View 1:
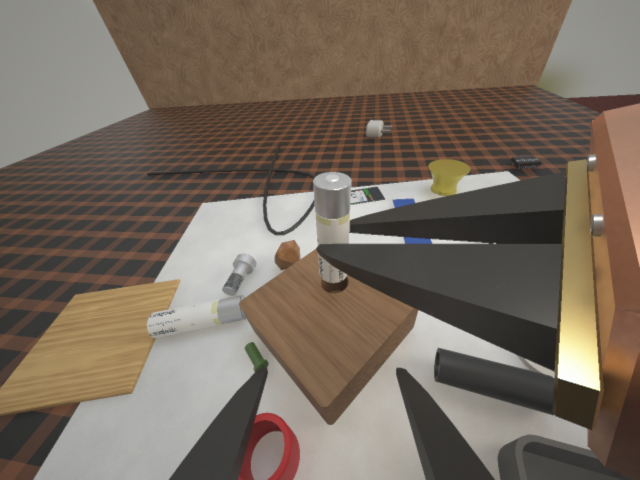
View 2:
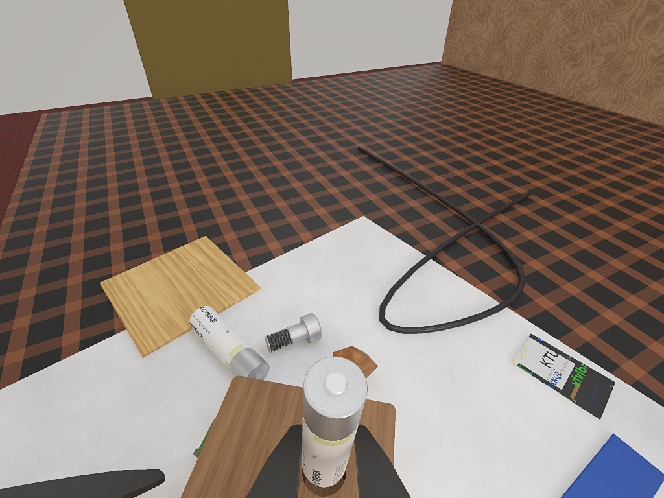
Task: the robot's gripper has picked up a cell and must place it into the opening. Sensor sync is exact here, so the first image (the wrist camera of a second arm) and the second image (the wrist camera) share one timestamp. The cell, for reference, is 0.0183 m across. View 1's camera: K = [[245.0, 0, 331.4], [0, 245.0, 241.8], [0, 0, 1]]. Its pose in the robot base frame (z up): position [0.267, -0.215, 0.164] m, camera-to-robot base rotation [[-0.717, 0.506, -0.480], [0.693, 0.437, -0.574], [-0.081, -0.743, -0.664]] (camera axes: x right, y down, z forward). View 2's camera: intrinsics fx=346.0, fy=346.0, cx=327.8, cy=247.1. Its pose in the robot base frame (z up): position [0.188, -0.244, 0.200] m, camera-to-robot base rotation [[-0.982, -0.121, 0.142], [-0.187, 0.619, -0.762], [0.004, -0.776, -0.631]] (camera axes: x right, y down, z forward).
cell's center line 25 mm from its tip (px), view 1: (333, 243)
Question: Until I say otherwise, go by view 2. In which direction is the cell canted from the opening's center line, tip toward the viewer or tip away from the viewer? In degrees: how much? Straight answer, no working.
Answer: away, 3°
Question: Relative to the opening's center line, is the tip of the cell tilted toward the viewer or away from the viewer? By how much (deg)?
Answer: away, 3°
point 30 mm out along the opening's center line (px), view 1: (330, 249)
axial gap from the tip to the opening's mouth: 9.9 mm
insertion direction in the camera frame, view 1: [0.08, 0.74, 0.66]
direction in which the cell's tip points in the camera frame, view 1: [0.01, 0.76, 0.65]
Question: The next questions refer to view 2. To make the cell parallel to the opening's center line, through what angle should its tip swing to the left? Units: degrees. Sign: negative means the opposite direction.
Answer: -3
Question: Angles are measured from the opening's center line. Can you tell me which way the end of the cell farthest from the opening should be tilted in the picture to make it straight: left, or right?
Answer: Left
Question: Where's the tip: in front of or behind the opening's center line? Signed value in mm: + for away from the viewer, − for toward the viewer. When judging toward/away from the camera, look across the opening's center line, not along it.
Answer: 0.1
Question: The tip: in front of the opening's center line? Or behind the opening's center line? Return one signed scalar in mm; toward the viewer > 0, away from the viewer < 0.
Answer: -0.1
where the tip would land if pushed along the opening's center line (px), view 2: (324, 470)
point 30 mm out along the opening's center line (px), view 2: (323, 440)
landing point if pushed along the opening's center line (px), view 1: (334, 281)
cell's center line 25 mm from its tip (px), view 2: (327, 437)
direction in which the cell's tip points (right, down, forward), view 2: [-0.06, 0.74, 0.66]
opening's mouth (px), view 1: (334, 282)
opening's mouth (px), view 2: (324, 470)
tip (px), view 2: (324, 461)
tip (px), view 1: (333, 272)
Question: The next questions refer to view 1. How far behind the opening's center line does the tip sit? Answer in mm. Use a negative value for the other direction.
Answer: 0.0
